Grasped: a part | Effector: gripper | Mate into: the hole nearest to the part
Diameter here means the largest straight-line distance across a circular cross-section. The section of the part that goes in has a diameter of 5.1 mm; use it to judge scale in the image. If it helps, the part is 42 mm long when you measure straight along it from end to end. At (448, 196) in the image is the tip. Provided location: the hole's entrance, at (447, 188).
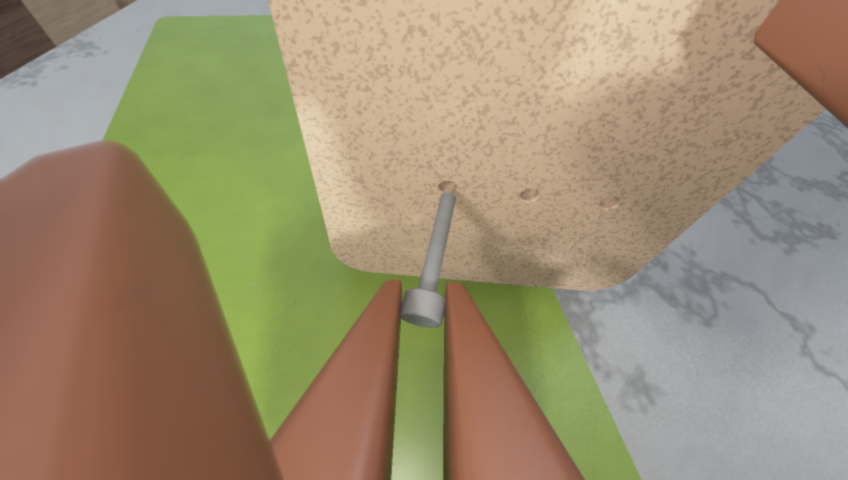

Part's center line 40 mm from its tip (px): (421, 314)
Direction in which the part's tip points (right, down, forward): [0.22, -0.86, 0.47]
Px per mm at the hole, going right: 3.1
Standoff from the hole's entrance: 2.3 mm
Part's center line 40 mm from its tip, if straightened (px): (446, 311)
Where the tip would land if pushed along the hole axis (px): (448, 191)

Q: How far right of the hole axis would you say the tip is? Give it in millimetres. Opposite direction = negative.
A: 0.3

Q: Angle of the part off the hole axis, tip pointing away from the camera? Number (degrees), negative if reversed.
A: -6

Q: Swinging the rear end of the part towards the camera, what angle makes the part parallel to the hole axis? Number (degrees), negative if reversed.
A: 6

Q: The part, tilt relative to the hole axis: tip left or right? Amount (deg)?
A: Right, 9 degrees

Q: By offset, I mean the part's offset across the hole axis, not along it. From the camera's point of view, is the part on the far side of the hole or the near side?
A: The far side

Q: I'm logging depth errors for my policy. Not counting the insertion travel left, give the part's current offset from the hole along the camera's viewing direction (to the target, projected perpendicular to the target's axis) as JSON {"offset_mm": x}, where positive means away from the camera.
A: {"offset_mm": 1.6}
